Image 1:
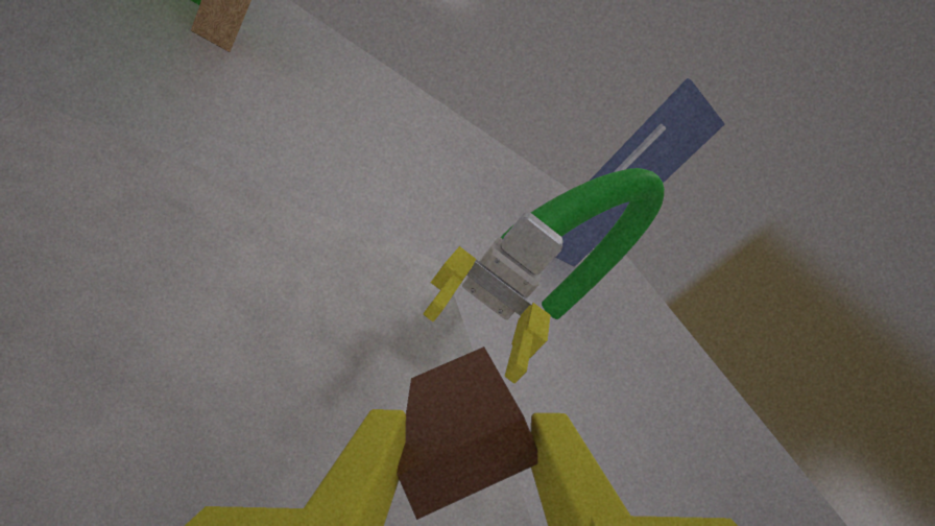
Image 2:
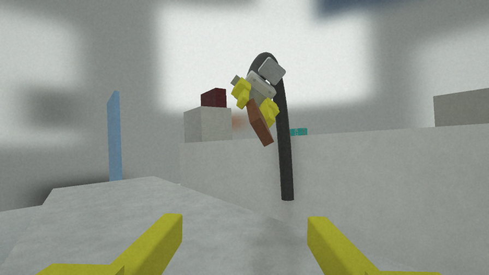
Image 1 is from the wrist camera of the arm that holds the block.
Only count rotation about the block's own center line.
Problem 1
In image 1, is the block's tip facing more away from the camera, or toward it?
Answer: away

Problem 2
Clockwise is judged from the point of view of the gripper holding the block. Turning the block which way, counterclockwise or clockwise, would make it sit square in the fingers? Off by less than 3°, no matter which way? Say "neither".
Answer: clockwise
